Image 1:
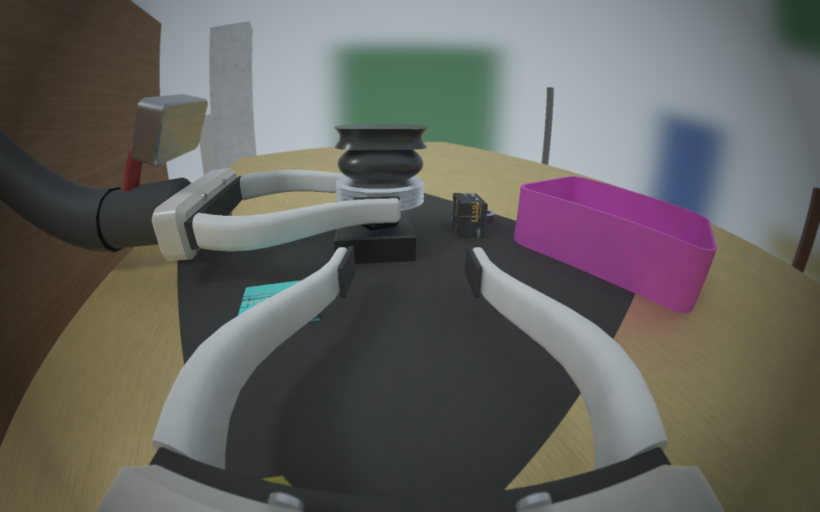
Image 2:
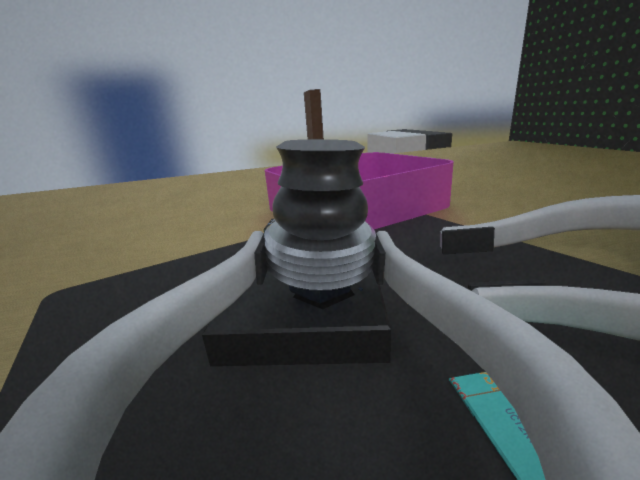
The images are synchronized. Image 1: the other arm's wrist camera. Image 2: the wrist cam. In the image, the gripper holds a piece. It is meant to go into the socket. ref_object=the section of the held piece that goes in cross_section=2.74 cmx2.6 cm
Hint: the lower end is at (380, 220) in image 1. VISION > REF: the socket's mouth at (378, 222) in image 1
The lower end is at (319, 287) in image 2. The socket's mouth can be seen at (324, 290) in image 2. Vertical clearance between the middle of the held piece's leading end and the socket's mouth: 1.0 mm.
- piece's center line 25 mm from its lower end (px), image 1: (380, 185)
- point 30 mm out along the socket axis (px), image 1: (377, 179)
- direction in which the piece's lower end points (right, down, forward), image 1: [-0.04, 0.87, 0.50]
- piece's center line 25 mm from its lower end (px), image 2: (320, 236)
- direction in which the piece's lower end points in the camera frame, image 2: [0.00, 0.93, 0.36]
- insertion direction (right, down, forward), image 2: [0.07, 0.92, 0.38]
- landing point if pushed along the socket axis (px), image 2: (319, 289)
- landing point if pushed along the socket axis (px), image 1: (380, 221)
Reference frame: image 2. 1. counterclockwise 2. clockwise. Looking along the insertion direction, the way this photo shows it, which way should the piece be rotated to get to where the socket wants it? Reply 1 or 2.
2
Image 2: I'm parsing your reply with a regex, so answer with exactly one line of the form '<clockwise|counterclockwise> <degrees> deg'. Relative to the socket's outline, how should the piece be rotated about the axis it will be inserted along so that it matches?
clockwise 3 deg
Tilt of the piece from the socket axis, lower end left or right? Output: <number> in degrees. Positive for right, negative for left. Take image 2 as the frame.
-4
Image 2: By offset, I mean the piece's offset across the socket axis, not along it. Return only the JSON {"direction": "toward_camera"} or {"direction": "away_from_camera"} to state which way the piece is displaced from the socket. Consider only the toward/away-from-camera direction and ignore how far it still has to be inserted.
{"direction": "away_from_camera"}
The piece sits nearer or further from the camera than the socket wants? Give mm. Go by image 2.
Further, 1 mm.
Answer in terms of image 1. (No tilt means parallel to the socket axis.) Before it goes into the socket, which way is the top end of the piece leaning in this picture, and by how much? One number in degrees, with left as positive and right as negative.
-2°
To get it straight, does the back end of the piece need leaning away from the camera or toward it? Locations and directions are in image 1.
Away from the camera
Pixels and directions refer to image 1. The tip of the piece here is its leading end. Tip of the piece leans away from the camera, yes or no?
Yes
